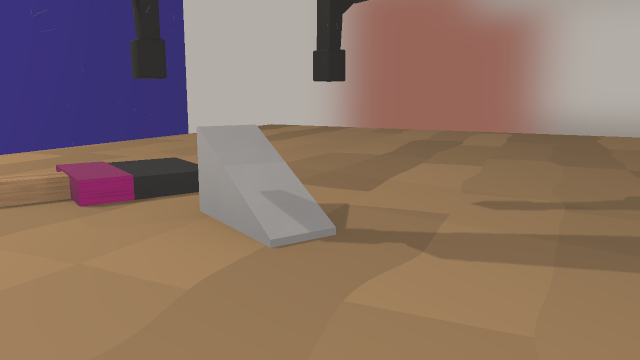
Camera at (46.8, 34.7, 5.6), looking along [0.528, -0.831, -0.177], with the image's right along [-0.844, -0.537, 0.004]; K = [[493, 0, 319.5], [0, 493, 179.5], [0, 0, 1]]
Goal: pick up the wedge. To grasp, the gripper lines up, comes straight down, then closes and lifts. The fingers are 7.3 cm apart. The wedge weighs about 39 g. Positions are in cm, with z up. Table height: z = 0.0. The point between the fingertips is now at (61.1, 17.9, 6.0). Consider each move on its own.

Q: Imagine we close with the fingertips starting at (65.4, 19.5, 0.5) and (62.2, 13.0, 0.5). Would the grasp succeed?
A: No.

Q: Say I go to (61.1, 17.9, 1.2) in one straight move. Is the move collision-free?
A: Yes

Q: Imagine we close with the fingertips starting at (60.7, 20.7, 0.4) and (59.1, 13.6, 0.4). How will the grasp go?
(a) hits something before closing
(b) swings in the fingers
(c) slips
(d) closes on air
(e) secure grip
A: e

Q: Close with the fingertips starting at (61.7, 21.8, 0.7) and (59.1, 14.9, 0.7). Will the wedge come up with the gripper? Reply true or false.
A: true

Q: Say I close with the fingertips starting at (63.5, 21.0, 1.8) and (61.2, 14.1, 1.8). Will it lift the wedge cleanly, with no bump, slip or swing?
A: Yes.

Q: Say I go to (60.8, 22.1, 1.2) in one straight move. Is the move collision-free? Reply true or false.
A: false
